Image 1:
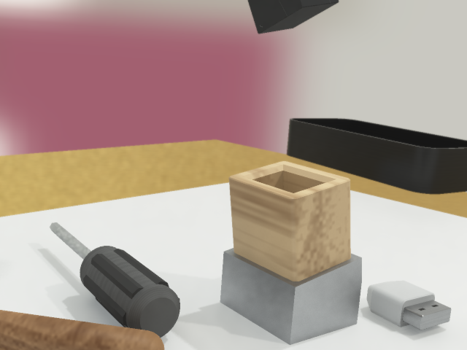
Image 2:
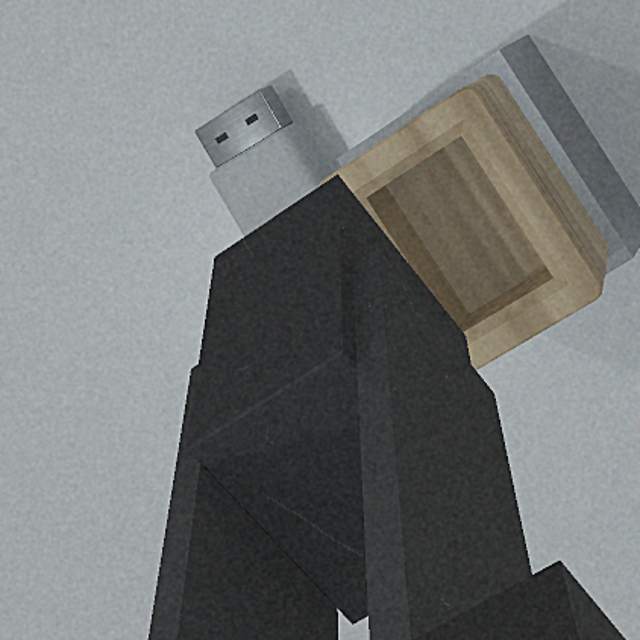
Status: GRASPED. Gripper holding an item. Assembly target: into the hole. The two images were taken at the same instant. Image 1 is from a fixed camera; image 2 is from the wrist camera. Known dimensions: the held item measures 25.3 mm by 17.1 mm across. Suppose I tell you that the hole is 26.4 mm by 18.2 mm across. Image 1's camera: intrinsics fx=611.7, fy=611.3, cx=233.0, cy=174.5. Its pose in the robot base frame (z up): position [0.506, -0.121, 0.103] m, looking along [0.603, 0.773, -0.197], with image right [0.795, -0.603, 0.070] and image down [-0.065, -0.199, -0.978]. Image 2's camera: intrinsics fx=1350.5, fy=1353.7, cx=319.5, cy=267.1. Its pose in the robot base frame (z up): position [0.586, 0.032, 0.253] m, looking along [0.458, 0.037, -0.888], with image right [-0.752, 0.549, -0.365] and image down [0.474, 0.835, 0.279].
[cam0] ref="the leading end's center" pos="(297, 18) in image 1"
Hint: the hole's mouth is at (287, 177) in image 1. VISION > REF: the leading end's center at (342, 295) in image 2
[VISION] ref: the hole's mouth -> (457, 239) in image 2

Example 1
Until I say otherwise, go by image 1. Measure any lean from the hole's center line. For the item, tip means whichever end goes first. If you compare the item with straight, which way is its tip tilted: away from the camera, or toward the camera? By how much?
Toward the camera, 15 degrees

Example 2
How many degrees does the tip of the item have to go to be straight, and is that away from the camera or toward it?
15°, away from the camera

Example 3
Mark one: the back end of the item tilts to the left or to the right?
left

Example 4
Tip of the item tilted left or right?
Right

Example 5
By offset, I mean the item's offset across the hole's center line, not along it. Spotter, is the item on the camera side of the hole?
Yes

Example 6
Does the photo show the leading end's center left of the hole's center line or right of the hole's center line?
Right

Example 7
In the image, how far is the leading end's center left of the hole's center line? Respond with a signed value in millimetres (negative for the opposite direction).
-5.5
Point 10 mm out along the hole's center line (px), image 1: (287, 152)
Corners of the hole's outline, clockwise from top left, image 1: (248, 176), (282, 166), (329, 179), (293, 190)
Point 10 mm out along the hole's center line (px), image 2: (447, 251)
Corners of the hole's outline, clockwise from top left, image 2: (363, 199), (459, 136), (552, 280), (454, 339)
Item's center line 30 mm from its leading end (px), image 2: (346, 449)
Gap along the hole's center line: 59.3 mm
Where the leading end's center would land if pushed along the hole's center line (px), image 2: (425, 213)
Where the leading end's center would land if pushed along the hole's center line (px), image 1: (302, 179)

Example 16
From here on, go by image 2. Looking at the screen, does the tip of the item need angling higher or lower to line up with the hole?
Lower

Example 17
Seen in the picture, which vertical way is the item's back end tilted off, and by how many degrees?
Down, 16°
